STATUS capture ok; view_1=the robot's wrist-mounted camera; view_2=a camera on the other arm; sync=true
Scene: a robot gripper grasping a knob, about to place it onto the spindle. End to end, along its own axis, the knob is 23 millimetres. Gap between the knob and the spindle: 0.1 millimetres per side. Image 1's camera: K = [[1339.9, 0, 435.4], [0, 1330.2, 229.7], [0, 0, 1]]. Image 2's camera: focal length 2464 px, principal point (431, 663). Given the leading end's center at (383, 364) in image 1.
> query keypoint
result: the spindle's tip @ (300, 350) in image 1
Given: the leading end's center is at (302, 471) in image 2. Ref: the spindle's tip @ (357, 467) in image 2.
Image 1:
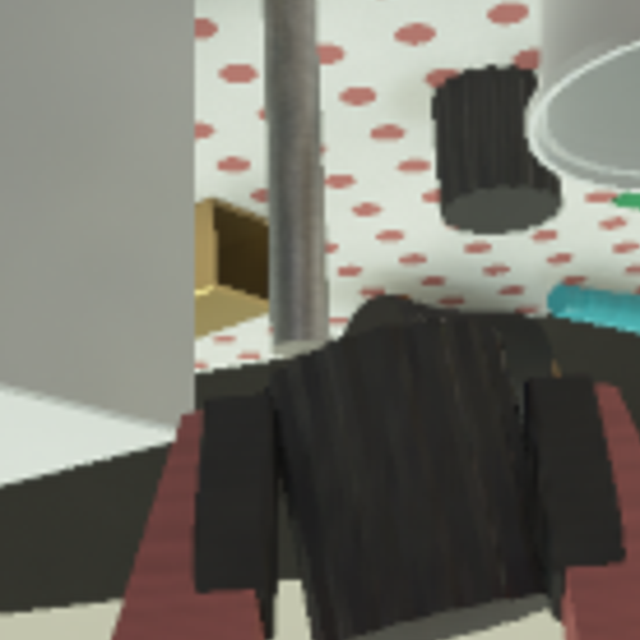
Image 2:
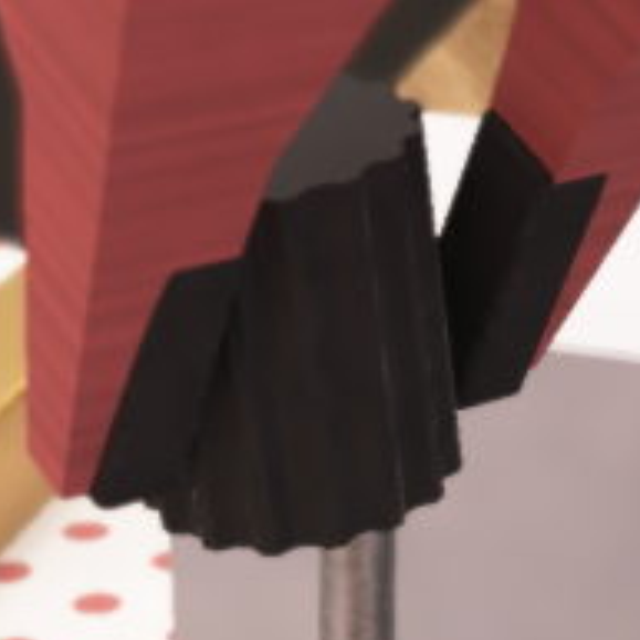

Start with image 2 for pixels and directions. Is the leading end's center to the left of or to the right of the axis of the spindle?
left
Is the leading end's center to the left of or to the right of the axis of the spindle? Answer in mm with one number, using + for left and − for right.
3.7
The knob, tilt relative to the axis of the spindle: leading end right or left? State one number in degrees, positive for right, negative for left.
7
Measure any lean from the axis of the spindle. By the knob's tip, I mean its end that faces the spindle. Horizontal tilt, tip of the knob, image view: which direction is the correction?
Left
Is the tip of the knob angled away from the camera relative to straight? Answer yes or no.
yes
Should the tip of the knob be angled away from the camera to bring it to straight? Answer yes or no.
no
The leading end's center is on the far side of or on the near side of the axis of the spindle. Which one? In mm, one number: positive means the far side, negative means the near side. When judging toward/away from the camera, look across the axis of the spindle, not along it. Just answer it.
-7.6
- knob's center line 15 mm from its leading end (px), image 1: (421, 534)
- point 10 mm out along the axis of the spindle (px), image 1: (304, 459)
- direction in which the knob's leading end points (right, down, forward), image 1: [-0.22, -0.90, 0.38]
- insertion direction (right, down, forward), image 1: [-0.07, -0.92, 0.39]
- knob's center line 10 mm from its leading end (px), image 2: (280, 329)
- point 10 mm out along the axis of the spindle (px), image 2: (358, 327)
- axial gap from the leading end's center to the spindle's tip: 3.1 mm
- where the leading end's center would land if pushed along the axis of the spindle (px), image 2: (302, 515)
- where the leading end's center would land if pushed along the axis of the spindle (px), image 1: (381, 330)
